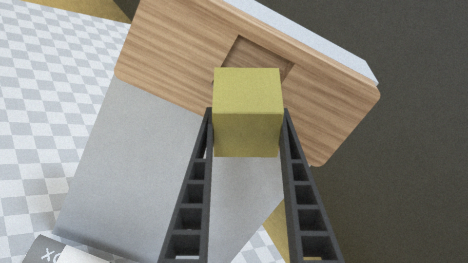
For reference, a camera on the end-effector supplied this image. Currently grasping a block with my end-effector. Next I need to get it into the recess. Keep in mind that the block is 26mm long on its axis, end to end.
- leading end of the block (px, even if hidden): [245, 91]
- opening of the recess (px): [251, 75]
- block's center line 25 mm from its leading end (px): [246, 135]
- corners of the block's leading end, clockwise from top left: [215, 67], [277, 68], [272, 112], [216, 111]
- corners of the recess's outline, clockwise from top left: [238, 34], [295, 63], [262, 111], [209, 86]
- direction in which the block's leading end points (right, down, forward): [0.00, -0.74, 0.67]
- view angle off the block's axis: 41.7°
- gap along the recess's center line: 6 mm
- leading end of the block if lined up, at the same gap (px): [251, 81]
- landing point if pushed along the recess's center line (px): [245, 84]
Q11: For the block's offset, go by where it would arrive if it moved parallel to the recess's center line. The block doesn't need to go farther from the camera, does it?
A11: No, it doesn't.
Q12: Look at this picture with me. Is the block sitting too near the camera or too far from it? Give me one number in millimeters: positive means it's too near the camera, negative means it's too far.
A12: -4 mm
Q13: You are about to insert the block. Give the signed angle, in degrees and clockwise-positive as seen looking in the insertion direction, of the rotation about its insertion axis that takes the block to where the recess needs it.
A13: +26.9°
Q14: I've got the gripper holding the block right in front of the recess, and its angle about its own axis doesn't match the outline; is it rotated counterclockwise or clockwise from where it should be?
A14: It's rotated 26.9° counterclockwise from where it should be.
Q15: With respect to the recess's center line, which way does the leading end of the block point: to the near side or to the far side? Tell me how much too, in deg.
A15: near side, 13.2°
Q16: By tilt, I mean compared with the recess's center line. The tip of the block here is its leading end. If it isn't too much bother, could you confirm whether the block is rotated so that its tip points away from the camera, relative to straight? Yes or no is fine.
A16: No
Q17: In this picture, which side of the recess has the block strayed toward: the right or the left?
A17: It has strayed toward the left.
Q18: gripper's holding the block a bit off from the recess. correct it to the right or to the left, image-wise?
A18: to the right
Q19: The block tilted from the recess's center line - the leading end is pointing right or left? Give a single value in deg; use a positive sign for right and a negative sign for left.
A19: -0.3
